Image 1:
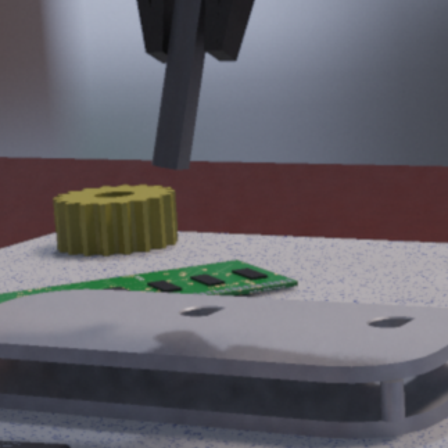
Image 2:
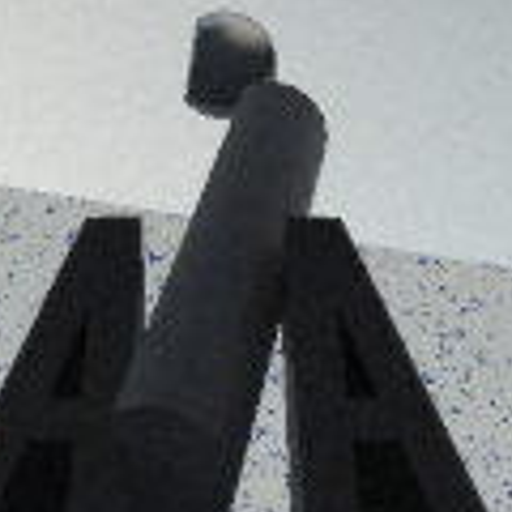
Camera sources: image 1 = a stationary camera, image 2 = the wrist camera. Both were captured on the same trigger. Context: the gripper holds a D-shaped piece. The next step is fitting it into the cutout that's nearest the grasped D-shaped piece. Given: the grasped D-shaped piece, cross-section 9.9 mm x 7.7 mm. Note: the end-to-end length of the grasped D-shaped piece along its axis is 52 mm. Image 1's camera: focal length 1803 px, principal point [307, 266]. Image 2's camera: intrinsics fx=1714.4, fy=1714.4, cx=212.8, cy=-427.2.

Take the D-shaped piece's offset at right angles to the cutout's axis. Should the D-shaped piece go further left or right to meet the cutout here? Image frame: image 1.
right

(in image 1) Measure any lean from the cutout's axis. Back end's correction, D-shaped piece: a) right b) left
b

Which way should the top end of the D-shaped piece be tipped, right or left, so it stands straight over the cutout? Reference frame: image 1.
It should be tipped left.

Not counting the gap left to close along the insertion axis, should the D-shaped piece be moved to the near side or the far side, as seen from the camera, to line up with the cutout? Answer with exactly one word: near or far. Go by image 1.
far

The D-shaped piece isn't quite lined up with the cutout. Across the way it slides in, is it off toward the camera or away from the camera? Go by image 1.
toward

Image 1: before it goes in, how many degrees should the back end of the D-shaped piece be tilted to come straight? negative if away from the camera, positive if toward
+3°

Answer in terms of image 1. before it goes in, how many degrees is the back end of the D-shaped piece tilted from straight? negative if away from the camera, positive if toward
-3°

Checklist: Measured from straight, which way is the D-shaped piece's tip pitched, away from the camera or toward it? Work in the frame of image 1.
The tip is pitched 3° toward the camera.
